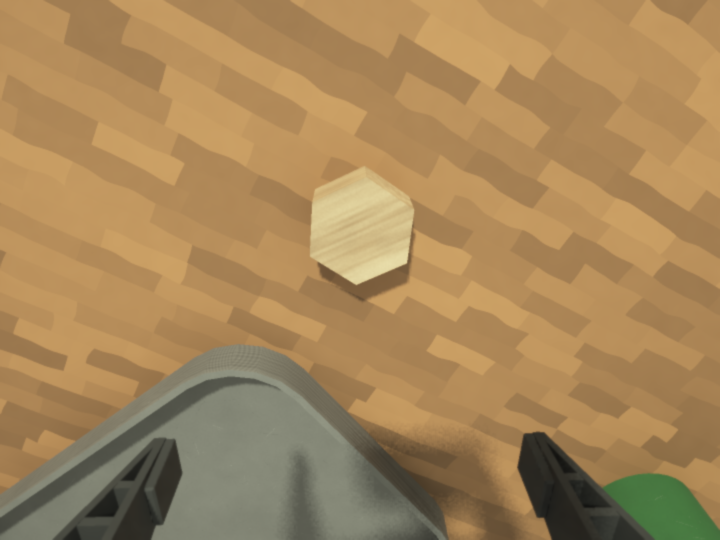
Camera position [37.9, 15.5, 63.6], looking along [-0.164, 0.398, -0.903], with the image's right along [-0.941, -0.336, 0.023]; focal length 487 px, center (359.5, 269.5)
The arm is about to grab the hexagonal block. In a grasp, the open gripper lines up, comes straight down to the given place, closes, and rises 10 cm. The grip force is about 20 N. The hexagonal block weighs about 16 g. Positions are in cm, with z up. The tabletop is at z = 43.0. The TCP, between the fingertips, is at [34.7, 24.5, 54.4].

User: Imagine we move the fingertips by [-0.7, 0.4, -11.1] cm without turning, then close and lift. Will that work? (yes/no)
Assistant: no

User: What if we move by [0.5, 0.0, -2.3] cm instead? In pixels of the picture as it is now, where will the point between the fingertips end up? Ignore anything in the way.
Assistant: [335, 390]

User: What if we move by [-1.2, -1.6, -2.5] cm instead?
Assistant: [406, 359]

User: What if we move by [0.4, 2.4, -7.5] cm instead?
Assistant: [322, 352]

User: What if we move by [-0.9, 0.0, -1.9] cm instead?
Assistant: [380, 409]

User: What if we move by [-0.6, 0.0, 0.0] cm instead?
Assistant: [373, 458]

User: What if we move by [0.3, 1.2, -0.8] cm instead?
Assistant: [326, 457]
